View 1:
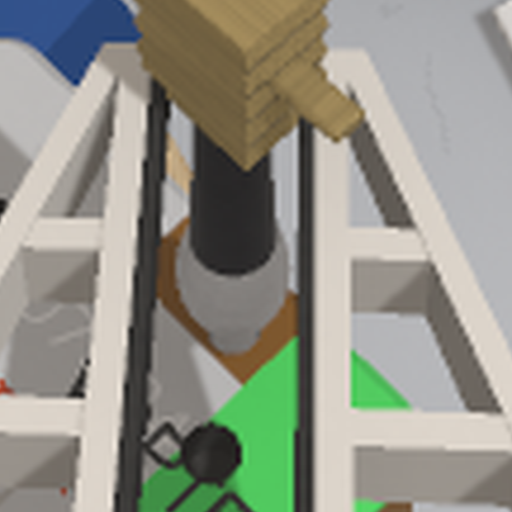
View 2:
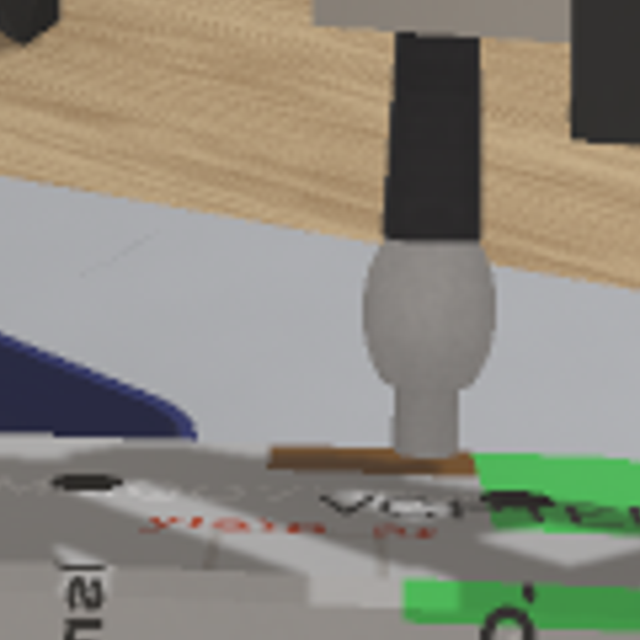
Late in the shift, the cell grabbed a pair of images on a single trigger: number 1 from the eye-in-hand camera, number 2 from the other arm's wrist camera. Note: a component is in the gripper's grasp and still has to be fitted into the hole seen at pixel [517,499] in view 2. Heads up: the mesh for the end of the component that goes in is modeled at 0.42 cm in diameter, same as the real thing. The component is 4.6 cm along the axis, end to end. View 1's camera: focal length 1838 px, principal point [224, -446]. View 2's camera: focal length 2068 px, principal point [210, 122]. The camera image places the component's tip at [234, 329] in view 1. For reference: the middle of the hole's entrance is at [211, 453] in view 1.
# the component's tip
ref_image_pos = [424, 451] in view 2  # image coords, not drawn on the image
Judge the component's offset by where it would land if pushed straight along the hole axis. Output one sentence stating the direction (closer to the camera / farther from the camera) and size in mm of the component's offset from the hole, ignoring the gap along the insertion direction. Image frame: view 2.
The component is 7.2 mm farther from the camera.

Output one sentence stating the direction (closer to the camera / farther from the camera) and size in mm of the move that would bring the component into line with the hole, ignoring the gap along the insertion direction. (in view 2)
Move it 7.2 mm closer to the camera.
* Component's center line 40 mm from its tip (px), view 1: [230, 24]
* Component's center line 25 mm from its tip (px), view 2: [437, 68]
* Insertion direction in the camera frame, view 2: [-0.03, 1.00, 0.06]
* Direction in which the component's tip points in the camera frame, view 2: [-0.03, 1.00, 0.06]
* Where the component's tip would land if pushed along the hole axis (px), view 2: [424, 467]
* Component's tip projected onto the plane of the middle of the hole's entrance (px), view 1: [234, 336]
